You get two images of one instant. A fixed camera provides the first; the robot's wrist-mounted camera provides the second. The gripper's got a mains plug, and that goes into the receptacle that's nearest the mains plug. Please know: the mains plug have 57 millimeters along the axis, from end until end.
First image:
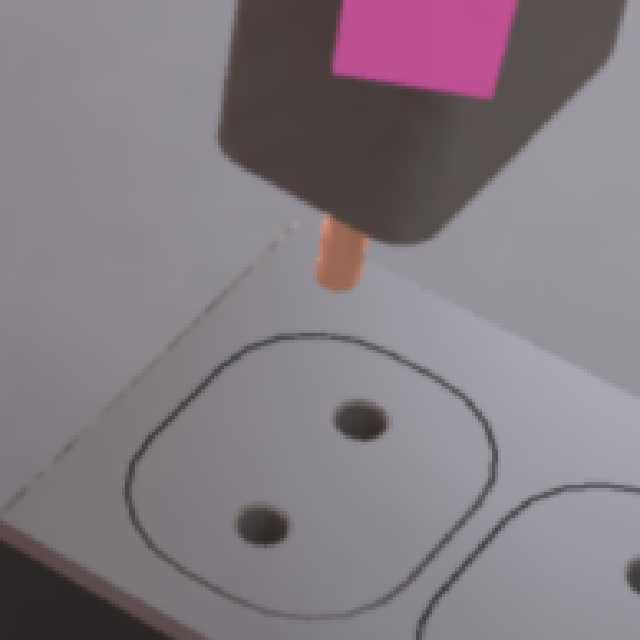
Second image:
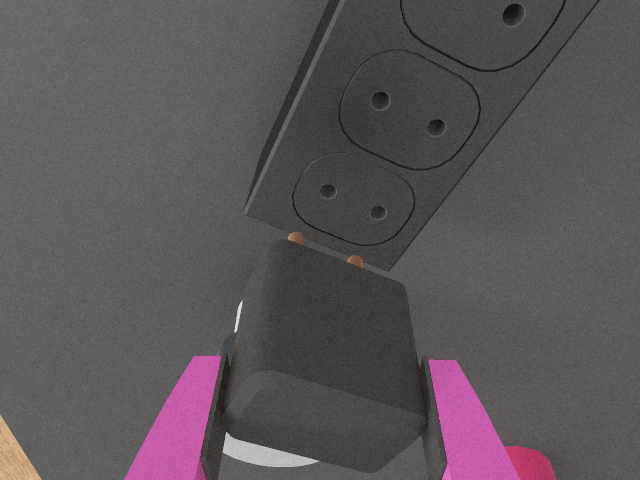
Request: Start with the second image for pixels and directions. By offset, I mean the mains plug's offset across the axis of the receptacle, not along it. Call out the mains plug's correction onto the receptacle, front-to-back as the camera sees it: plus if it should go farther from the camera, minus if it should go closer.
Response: +3 mm
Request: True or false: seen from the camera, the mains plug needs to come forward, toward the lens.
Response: False
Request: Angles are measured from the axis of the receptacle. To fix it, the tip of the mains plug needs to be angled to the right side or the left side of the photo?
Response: It needs to be angled to the right side.
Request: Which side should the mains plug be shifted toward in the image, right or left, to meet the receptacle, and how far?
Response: Right, 8 mm
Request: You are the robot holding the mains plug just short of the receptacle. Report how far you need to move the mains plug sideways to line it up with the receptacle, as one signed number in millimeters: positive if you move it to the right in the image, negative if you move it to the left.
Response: +8 mm
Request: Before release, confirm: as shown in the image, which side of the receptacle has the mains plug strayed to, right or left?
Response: Left
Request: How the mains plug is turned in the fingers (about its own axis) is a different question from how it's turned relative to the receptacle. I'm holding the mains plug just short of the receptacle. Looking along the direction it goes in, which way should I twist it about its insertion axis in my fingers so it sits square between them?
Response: Counterclockwise
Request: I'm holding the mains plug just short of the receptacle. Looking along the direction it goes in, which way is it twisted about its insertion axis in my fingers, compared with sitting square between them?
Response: Clockwise
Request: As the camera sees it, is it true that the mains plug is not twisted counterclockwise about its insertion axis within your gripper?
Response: Yes
